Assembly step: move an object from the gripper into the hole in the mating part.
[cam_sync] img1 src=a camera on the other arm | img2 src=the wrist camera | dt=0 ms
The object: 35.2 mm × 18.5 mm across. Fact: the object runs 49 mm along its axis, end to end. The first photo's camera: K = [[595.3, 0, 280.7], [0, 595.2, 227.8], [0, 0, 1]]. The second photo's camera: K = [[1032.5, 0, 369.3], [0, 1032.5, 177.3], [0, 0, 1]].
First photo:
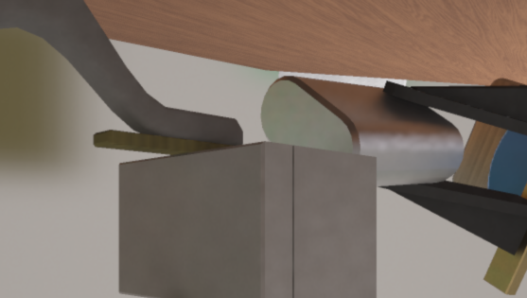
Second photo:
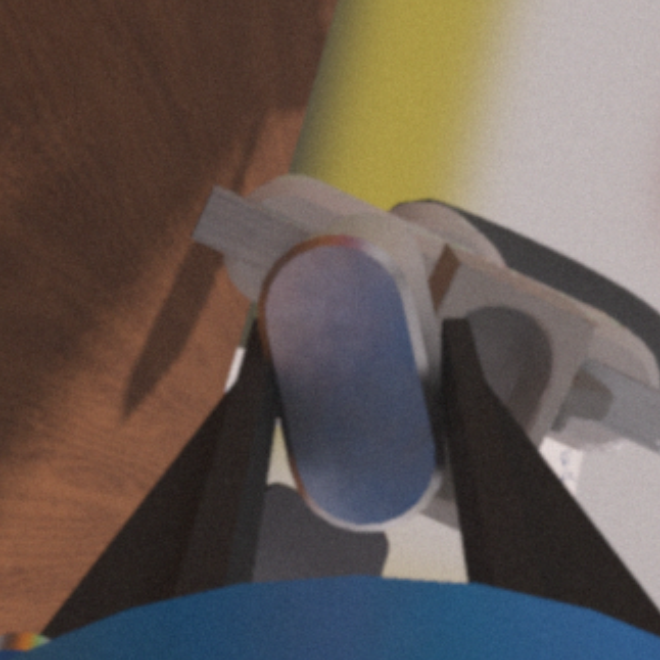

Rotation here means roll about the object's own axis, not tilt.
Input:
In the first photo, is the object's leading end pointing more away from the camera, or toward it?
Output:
toward
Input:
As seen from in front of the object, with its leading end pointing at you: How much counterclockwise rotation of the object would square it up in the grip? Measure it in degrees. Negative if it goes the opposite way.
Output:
13
